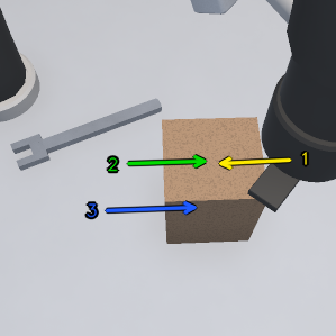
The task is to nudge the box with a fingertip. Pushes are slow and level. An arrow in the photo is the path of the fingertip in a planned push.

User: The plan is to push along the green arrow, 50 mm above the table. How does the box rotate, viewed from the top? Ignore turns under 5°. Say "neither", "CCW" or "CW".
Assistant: CW
